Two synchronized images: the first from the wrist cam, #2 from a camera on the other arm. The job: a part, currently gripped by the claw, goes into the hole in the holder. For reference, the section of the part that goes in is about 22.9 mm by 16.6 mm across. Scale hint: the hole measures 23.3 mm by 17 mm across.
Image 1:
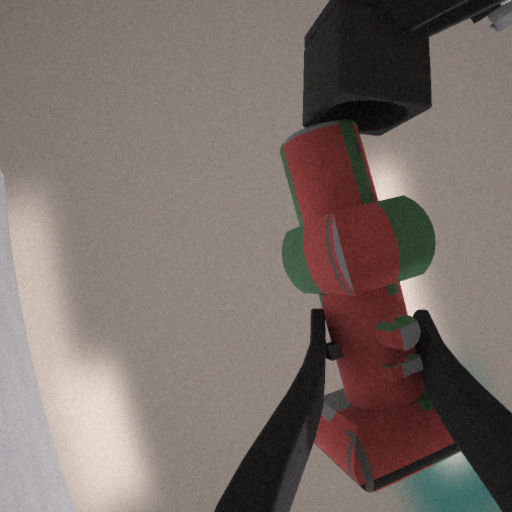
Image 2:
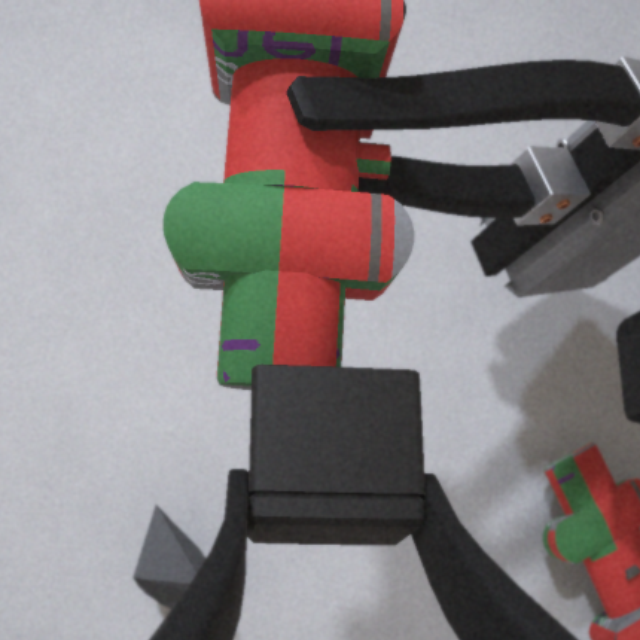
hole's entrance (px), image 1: (362, 117)
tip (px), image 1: (316, 135)
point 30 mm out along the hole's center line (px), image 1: (362, 249)
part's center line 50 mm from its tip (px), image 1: (371, 339)
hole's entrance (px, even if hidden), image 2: (330, 389)
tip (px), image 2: (278, 388)
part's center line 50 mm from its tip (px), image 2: (293, 138)
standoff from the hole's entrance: 2.9 mm
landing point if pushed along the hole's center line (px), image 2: (277, 403)
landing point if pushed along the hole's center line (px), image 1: (316, 123)

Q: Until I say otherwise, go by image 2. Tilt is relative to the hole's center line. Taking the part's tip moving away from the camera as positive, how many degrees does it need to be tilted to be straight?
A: -16°

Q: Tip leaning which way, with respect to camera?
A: Away from the camera.

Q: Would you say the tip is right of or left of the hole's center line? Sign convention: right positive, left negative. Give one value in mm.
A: -9.4

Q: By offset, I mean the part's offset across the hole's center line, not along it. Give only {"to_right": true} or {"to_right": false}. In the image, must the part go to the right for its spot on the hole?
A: {"to_right": true}

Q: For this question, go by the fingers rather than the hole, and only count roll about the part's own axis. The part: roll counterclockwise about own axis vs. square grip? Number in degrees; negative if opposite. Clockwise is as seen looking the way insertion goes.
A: -18

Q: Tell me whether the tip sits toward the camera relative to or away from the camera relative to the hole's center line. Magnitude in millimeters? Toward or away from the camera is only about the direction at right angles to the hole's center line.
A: away, 7.4 mm

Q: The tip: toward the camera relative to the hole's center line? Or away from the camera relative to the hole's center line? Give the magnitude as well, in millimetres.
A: away, 7.4 mm

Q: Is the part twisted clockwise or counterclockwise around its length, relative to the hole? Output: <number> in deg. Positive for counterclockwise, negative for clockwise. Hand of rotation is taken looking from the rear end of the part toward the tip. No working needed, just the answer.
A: -1
